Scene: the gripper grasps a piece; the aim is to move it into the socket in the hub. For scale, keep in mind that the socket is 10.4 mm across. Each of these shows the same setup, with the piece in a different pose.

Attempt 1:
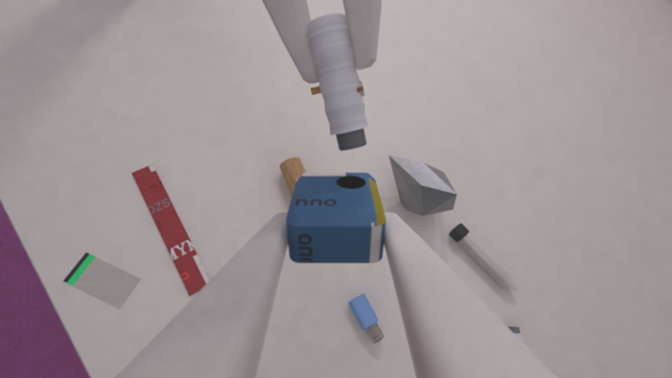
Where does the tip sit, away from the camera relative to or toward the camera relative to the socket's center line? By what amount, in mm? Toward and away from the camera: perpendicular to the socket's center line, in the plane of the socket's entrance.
5 mm away
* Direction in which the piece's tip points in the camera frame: [0.22, 0.95, 0.23]

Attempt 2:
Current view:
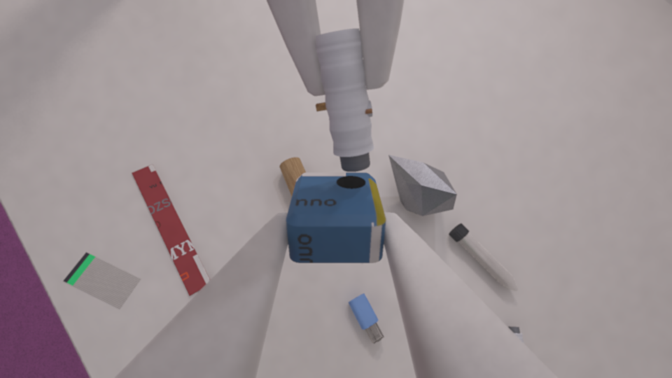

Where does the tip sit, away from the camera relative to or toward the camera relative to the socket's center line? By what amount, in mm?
1 mm toward
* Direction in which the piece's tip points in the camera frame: [0.16, 0.90, 0.40]

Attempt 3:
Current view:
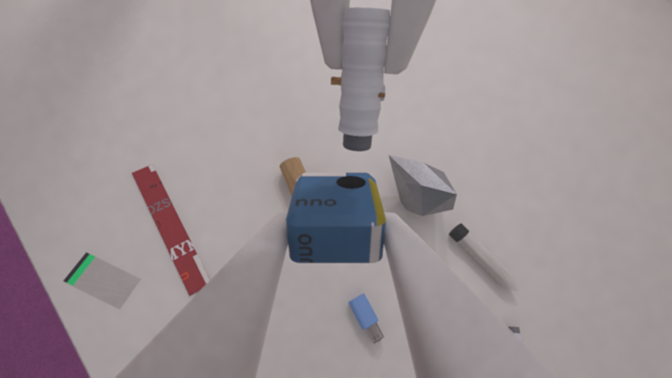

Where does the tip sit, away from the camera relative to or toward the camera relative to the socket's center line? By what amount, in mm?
4 mm away
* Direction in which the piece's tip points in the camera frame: [-0.04, 0.89, 0.46]

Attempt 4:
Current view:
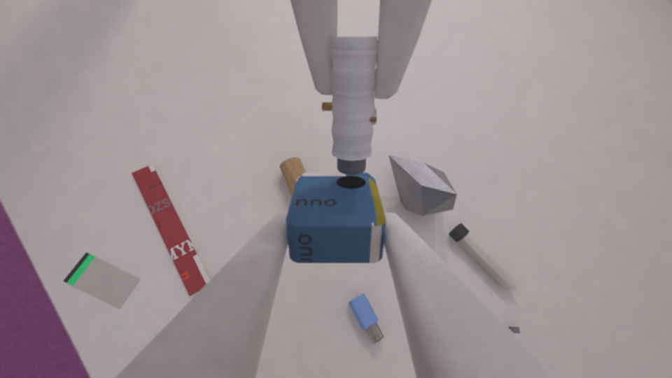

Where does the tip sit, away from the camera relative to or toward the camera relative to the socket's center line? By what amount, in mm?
0 mm
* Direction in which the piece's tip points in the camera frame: [0.00, 0.89, 0.46]

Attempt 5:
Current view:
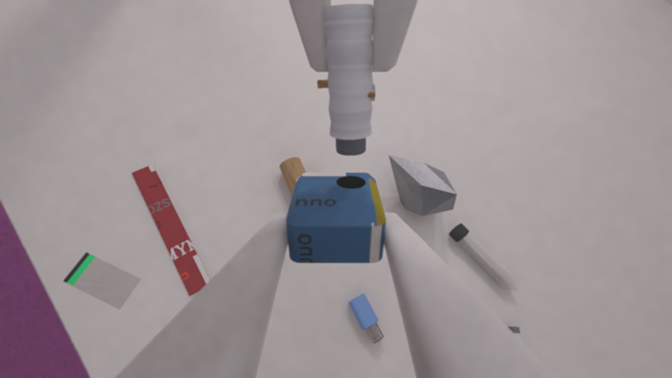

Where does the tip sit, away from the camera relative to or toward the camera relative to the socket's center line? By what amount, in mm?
1 mm toward
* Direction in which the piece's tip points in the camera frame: [0.03, 0.89, 0.45]

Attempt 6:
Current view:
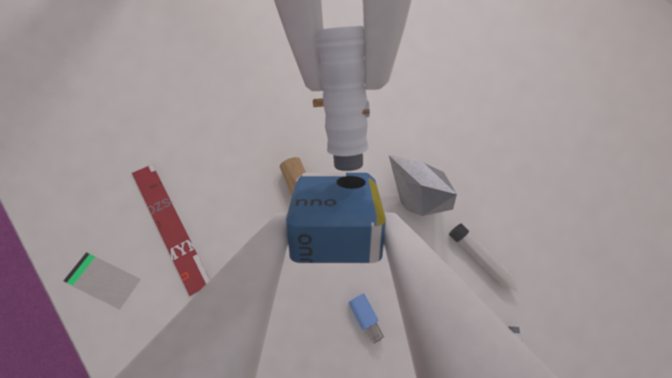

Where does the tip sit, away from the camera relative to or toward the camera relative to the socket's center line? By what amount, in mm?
2 mm toward
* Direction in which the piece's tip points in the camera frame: [0.07, 0.90, 0.43]

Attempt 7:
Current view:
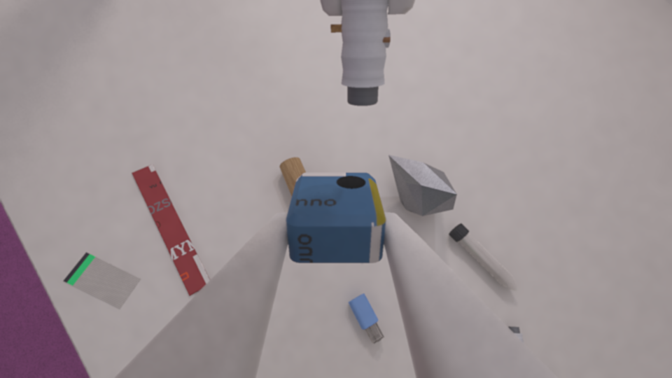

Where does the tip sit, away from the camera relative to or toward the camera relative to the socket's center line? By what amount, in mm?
4 mm away
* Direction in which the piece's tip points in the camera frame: [0.02, 0.87, 0.49]

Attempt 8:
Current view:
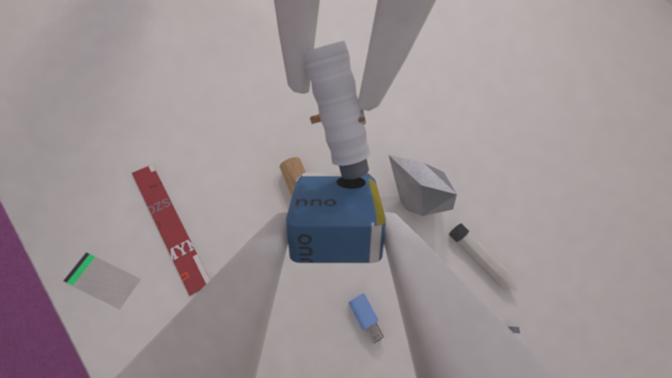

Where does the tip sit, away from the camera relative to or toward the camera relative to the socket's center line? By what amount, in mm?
0 mm
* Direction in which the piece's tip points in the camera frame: [0.25, 0.88, 0.39]
